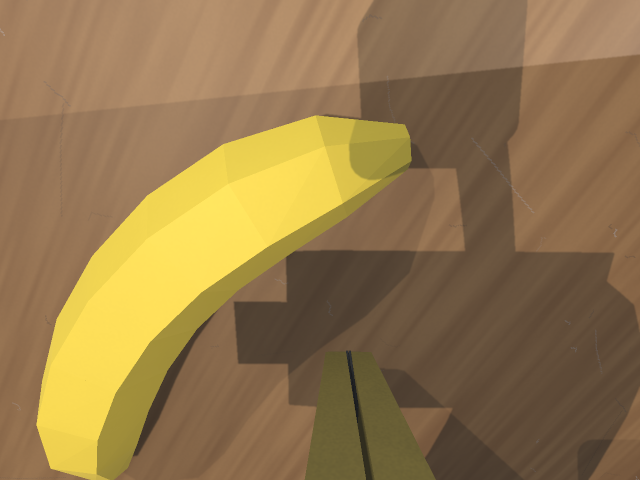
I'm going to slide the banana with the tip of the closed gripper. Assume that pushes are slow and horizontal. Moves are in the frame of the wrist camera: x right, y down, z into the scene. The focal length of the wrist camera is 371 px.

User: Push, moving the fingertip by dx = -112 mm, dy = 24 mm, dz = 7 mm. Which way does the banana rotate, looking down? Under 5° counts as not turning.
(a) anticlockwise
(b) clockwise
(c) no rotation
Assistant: b

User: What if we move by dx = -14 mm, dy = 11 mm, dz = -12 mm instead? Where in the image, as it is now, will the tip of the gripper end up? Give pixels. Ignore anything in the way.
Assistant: (301, 411)
